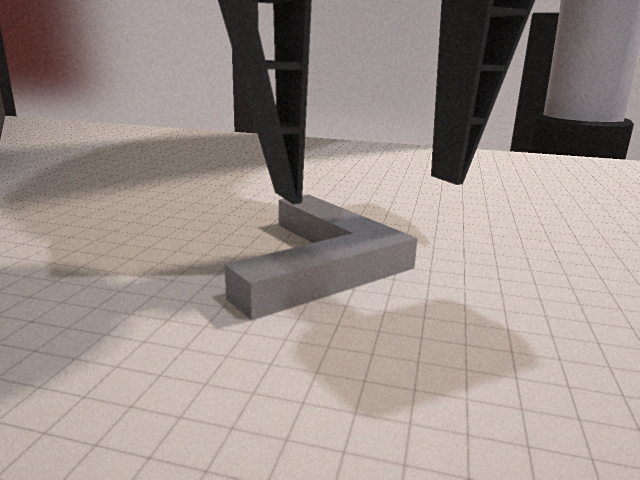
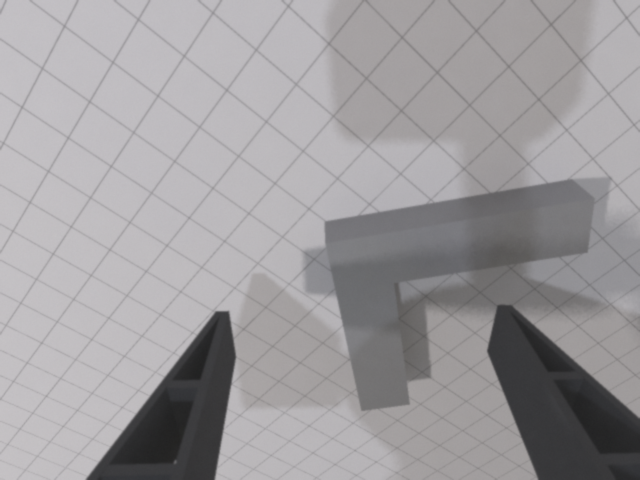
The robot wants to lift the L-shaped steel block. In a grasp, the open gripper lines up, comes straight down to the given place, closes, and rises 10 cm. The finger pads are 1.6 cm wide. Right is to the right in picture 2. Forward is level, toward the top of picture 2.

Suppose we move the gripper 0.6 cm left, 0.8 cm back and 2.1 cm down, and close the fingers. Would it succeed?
Yes.

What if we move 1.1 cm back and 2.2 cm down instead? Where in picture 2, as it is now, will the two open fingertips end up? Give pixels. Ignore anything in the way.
(246, 312) and (462, 307)
